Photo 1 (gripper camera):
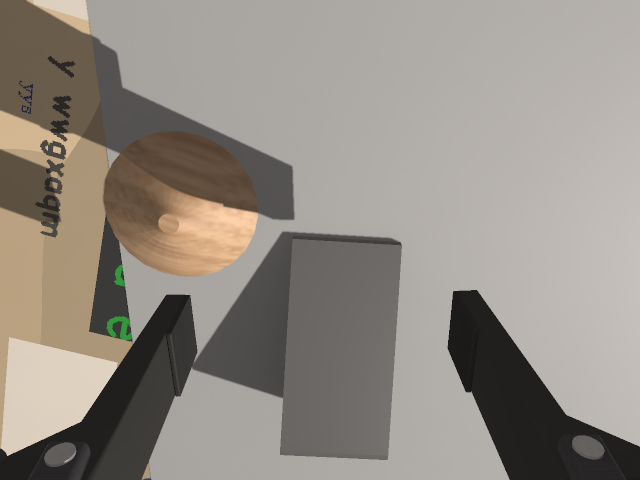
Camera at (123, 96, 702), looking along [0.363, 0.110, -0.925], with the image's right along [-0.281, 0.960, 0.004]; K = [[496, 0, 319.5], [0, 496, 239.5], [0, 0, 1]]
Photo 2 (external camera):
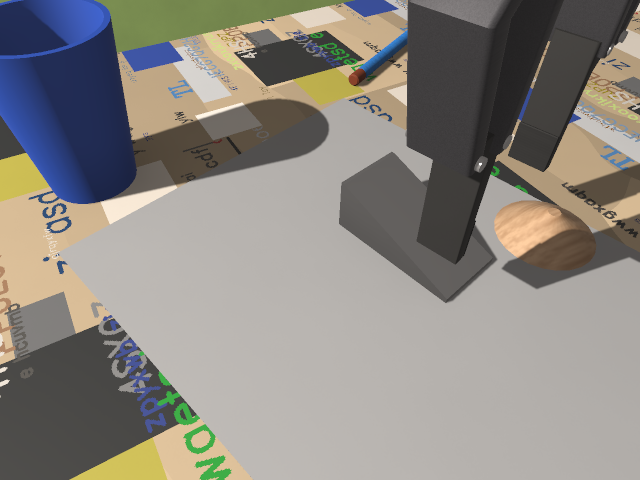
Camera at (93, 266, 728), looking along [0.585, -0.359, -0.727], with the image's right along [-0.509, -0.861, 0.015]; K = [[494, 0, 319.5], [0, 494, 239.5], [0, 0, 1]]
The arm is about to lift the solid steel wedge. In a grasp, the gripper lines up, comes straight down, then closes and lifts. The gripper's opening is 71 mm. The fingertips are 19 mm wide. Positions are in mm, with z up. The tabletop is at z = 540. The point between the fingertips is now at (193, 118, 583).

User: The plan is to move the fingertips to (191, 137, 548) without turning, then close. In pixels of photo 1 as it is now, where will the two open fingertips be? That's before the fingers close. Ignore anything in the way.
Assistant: (272, 279) and (478, 276)

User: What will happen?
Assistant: It slips out of the fingers as they lift.

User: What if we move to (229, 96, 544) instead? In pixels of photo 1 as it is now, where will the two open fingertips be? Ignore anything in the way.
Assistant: (141, 334) and (332, 331)
